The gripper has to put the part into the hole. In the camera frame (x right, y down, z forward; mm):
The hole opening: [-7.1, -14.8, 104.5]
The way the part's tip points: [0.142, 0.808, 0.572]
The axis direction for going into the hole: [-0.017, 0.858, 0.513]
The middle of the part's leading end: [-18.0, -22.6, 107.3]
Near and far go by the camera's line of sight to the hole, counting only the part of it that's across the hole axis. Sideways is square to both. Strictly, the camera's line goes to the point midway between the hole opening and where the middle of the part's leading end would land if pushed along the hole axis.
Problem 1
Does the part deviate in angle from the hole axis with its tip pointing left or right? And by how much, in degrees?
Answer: Right, 10°

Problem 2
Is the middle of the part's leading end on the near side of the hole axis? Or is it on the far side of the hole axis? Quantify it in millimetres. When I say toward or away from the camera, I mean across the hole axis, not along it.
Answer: Far side, 8 mm

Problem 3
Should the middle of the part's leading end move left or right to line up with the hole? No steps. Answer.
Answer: Right

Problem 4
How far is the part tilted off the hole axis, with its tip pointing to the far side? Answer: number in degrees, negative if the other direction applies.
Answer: +3
